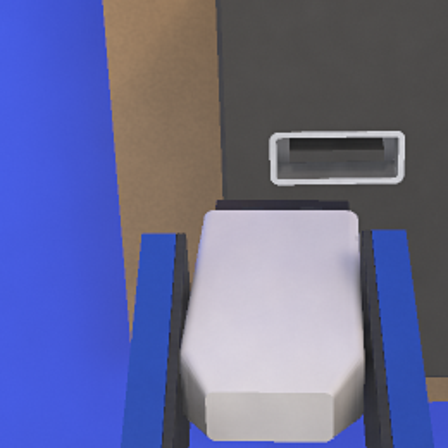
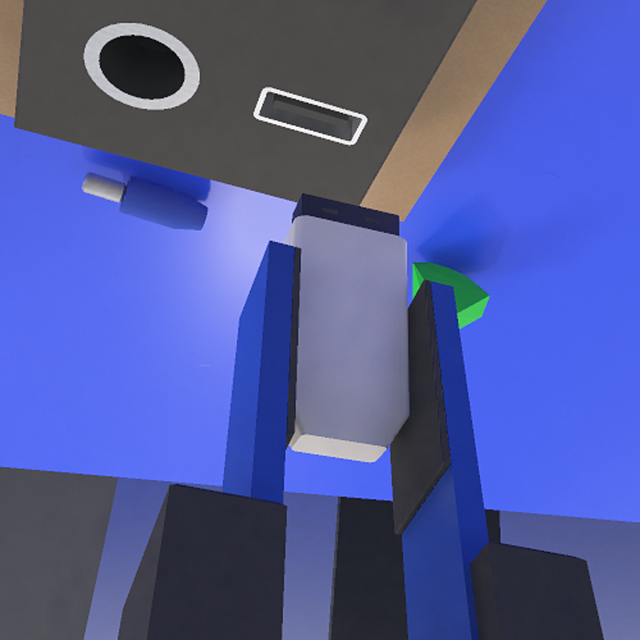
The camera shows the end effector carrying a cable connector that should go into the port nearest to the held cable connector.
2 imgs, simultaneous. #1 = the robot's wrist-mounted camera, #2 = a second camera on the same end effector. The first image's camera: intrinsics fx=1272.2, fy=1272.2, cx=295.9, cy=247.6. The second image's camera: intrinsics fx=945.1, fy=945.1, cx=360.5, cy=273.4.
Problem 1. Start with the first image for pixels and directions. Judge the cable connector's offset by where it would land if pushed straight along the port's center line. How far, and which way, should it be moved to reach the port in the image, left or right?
9 mm right

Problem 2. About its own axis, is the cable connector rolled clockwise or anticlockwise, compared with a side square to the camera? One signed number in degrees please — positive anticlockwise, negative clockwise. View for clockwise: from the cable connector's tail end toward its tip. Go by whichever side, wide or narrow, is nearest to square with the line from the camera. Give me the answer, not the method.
+4

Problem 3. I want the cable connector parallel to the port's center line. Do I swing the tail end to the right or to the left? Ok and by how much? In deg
3 degrees right

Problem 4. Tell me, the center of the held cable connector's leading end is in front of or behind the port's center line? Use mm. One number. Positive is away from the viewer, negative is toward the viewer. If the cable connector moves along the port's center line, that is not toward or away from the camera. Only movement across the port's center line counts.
-1
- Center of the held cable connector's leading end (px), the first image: (282, 220)
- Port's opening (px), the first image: (337, 158)
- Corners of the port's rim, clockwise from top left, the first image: (276, 138), (399, 136), (397, 177), (276, 179)
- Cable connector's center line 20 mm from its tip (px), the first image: (278, 291)
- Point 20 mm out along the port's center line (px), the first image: (344, 217)
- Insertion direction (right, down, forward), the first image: [-0.02, -0.49, 0.87]
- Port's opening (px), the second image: (310, 116)
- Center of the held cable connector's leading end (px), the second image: (345, 213)
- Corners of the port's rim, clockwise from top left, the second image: (267, 90), (362, 118), (350, 141), (258, 115)
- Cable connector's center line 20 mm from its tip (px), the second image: (343, 303)
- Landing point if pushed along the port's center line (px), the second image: (352, 130)
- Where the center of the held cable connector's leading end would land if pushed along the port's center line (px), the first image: (280, 156)

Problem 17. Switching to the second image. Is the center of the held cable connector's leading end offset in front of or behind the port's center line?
Behind

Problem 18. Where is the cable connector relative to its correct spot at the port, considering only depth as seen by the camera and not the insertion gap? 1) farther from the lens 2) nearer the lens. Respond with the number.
1
